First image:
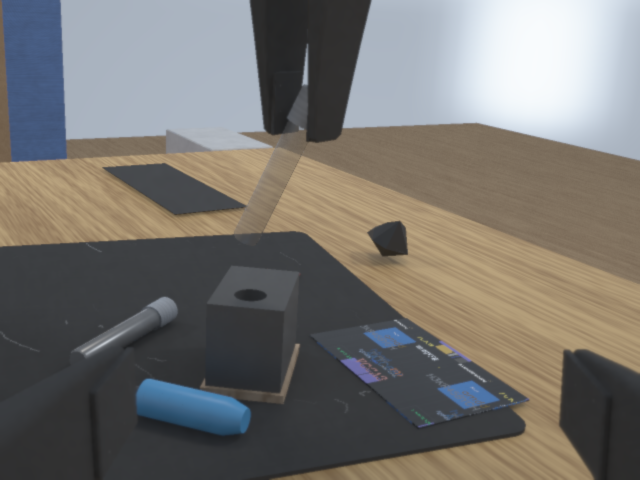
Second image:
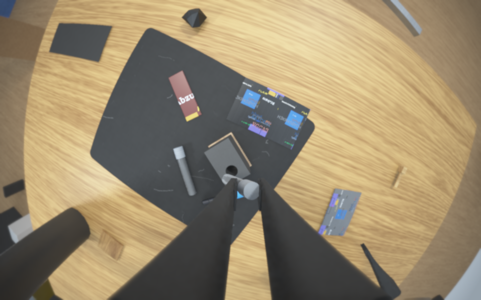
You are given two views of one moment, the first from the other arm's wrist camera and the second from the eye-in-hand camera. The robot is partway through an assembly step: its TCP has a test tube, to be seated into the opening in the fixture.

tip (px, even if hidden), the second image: (226, 178)
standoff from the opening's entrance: 21.9 mm
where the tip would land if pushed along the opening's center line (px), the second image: (228, 171)
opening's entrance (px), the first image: (250, 295)
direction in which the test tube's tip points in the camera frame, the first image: [-0.45, 0.84, 0.32]
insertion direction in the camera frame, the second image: [0.03, -0.19, 0.98]
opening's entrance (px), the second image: (231, 171)
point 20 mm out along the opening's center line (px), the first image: (252, 245)
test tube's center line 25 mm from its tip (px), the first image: (273, 182)
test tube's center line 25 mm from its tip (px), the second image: (234, 182)
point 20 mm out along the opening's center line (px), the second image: (230, 177)
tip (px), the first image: (244, 239)
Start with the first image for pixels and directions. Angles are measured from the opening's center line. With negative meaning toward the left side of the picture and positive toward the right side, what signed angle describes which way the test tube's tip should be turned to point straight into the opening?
+23°
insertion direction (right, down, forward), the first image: [-0.06, 0.95, 0.30]
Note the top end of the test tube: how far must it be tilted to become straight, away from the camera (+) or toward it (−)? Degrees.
5°
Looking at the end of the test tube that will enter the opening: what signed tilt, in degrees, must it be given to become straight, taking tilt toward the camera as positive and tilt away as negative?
5°
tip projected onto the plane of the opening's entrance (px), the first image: (243, 293)
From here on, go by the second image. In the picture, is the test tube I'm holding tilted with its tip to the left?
Yes
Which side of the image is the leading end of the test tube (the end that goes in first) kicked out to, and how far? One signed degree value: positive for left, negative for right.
17°
